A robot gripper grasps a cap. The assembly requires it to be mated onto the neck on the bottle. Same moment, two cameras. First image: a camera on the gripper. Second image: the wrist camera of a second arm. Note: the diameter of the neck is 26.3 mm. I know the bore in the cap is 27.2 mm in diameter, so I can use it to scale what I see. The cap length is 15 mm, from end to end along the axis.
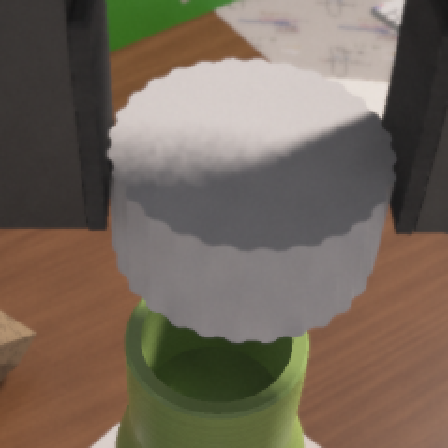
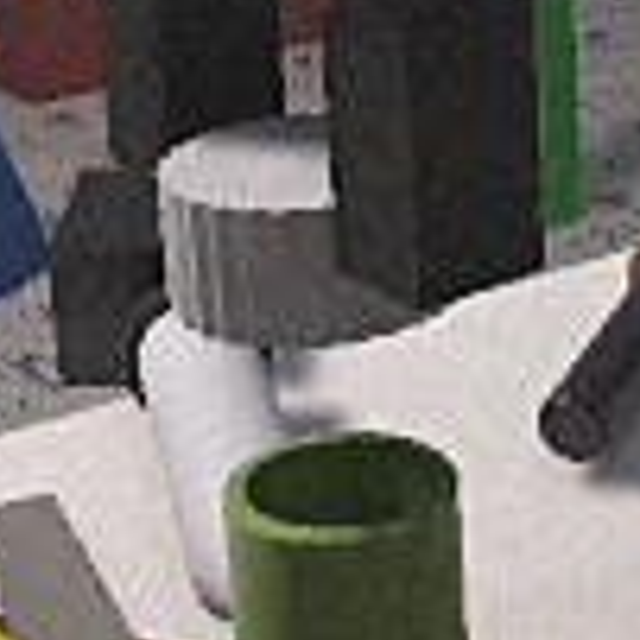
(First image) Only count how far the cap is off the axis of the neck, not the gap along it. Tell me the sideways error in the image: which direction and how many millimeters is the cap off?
Right, 2.7 mm
